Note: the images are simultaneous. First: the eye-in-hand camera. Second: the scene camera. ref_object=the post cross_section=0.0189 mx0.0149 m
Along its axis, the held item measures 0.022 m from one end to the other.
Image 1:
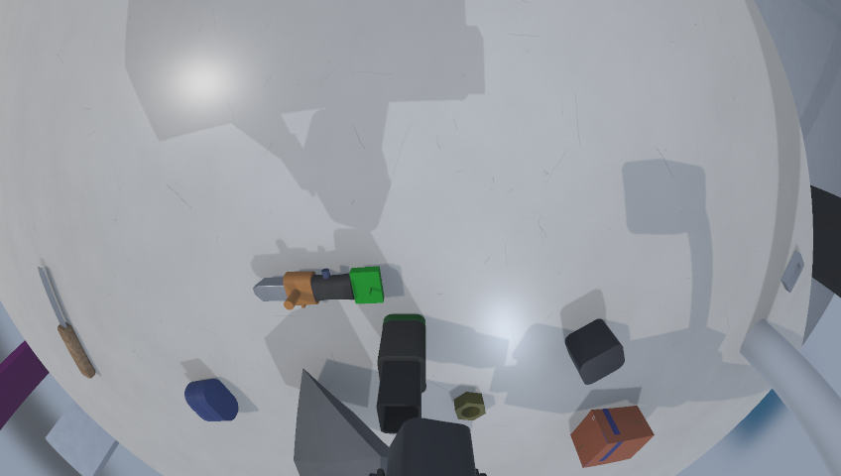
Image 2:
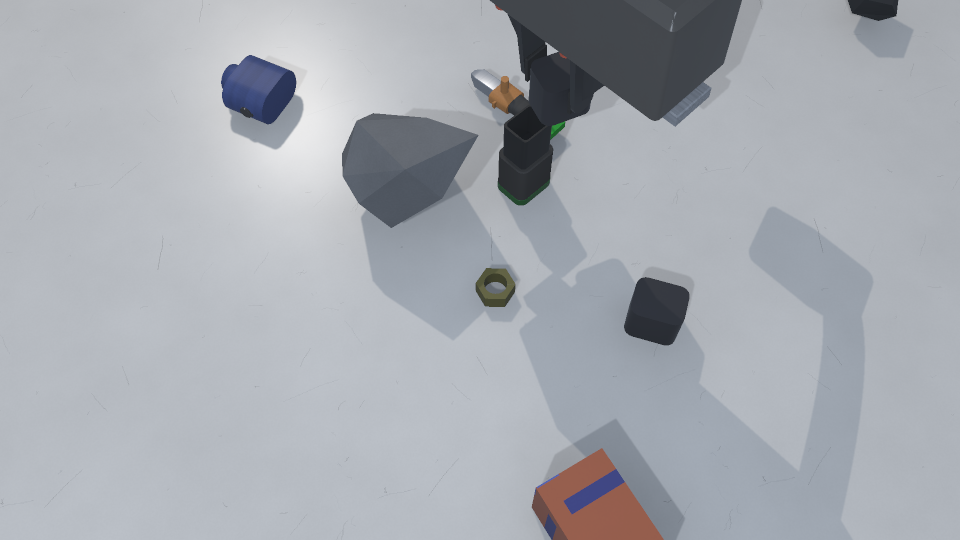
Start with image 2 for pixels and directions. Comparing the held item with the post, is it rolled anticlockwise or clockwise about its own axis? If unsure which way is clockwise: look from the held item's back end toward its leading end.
Clockwise
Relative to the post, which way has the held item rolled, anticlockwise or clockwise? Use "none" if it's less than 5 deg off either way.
Clockwise
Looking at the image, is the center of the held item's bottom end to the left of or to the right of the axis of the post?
Right
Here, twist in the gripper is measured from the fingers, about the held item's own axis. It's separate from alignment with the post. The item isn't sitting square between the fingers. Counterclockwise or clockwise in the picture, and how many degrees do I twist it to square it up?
Counterclockwise, 20°
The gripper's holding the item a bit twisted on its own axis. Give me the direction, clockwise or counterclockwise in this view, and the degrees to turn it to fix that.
Counterclockwise, 20°
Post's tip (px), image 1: [399, 420]
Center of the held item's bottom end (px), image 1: [427, 441]
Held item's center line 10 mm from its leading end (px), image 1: [428, 469]
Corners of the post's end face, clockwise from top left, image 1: [375, 403], [421, 404], [421, 433], [381, 433]
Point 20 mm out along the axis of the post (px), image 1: [397, 469]
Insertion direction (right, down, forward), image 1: [0.00, -0.37, 0.93]
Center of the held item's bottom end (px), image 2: [559, 104]
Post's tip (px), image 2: [528, 122]
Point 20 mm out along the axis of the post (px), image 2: [530, 94]
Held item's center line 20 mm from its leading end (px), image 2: [562, 73]
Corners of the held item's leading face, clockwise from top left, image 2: [524, 96], [573, 79], [593, 111], [544, 129]
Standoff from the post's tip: 14 mm
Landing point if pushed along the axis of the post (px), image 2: [556, 124]
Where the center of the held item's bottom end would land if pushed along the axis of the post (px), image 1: [427, 405]
